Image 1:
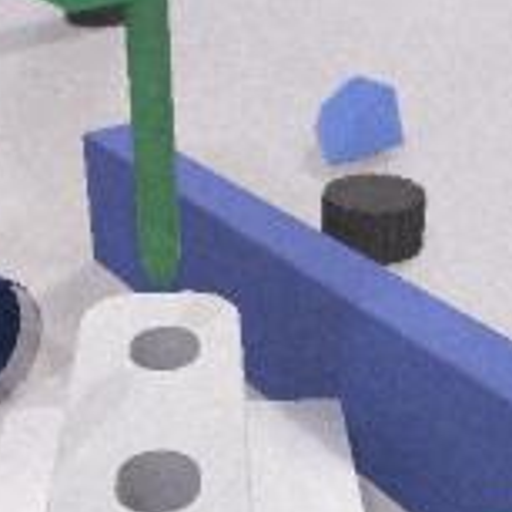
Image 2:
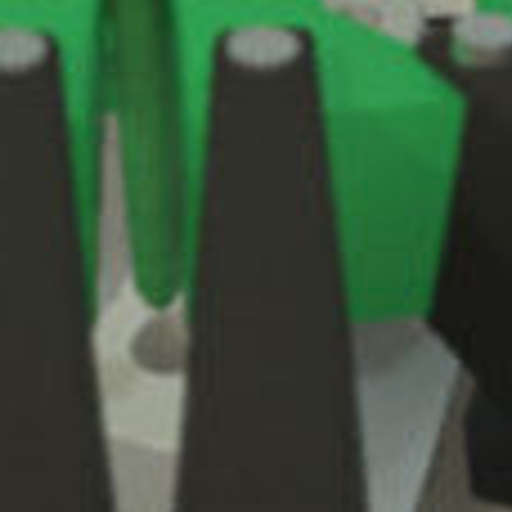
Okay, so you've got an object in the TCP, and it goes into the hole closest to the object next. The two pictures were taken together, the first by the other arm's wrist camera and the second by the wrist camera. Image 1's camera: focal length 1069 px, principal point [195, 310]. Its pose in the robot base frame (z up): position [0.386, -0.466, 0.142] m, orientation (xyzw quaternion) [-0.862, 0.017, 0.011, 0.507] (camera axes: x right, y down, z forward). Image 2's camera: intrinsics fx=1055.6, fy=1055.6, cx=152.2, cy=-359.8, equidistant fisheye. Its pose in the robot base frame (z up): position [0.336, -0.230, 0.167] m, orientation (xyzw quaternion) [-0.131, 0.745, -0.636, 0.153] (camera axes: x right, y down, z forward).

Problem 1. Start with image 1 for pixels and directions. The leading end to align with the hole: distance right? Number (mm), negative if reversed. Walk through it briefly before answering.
Leading end at [161, 278], hole at [164, 347]
Gap along the axis ≈ 10.7 mm
Pushed straight in, it lands at [165, 340]
Its miss has a component of 1.2 px right
Scale that way ≈ 6.48 px/mm
Offset = 1.2 / 6.48 = 0.2 mm
=> -0.2
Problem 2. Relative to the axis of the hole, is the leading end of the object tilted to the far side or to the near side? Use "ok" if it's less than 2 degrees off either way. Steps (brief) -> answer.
Leading end at [161, 278]
30 mm back along its center line: [150, 82]
If it were straight, that would be at [150, 82]
The difference has a component of 0.0 px to the near side
At about 2.2 px/mm, that's 0.0 / 2.2 = 0.0 mm
Its rear end leans asin(0.0 / 30) = 0° that way
=> ok
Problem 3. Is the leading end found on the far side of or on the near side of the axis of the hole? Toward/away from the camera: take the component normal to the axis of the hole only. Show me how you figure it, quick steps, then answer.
Image 1: leading end at [161, 278], hole at [164, 347]
Image 2: leading end at [162, 298], hole at [174, 341]
Let g be the gap along the axis, d the offset away from image 1's camera, and s the offset to the right in image 1
s ≈ 0.2 mm
In image 1 it looks 10.4 mm out along the axis: 0.86 g + 0.52 d = 10.4
In image 2 it looks 5.9 mm out along the axis: 0.69 g - 0.67 d + 0.28 s = 5.9
Solving: g = 10.7 mm, d = 2.3 mm
=> Far side
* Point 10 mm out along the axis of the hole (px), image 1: [161, 289]
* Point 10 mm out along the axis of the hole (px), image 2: [170, 291]
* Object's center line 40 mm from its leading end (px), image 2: [140, 41]
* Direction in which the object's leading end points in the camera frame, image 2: [0.06, 0.99, 0.14]
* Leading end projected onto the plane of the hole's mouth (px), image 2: [166, 352]
